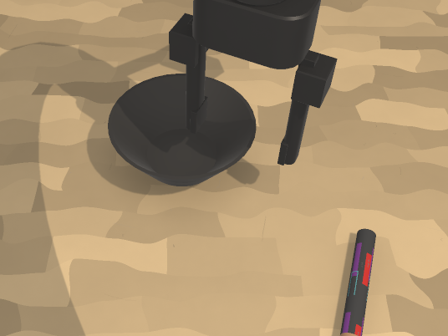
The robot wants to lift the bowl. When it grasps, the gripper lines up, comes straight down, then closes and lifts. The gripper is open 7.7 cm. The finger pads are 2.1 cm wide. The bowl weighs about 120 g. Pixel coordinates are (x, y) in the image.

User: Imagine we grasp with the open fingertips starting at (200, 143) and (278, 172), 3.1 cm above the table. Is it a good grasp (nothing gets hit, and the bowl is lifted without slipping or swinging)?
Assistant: No.
